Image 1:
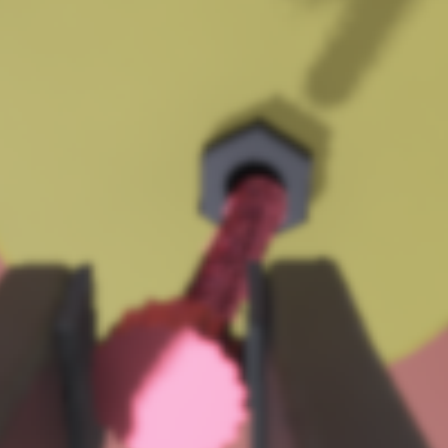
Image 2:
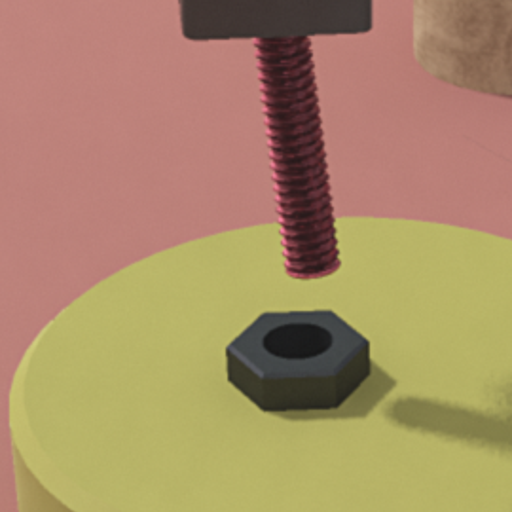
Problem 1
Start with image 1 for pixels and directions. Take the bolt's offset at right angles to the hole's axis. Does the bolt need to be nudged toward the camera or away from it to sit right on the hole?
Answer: Away from it

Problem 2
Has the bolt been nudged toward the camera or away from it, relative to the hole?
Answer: Toward it

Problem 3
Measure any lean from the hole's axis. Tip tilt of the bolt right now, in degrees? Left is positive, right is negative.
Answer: -9°

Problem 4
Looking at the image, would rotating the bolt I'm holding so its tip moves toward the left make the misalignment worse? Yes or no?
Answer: No

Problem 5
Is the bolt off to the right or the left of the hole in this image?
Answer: The right

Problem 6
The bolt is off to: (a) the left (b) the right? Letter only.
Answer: b

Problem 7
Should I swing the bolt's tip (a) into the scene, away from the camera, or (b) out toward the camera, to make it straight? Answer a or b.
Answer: a

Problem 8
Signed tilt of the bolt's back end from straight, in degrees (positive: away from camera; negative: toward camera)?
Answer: +6°

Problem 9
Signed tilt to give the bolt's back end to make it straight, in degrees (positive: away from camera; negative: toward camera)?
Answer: -6°
